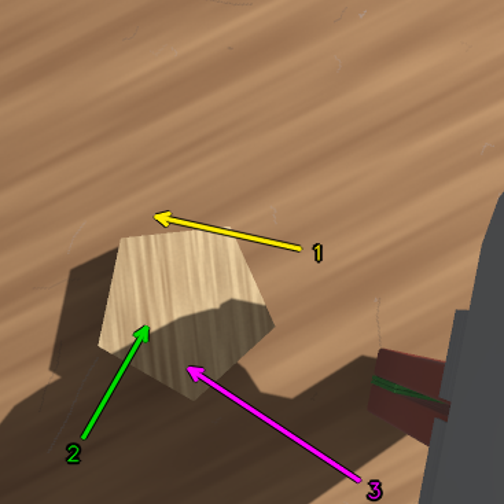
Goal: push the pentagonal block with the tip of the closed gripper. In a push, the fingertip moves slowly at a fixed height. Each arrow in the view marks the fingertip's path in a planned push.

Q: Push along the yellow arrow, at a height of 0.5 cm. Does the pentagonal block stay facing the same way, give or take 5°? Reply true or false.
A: false
